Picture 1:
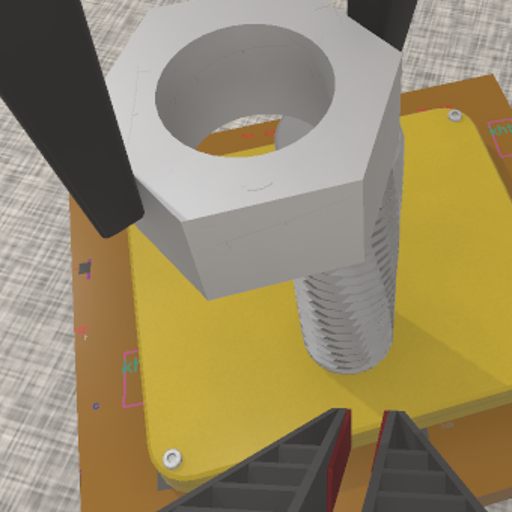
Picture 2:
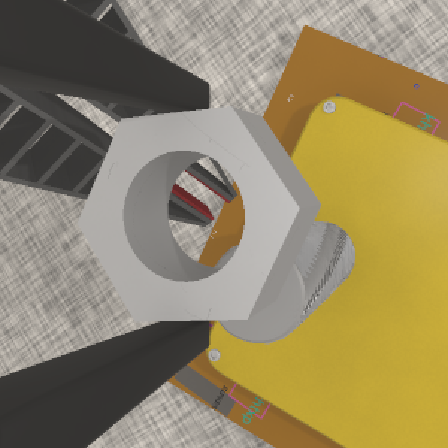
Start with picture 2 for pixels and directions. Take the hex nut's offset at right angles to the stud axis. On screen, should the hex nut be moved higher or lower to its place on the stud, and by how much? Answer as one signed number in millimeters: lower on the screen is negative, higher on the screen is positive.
-20 mm
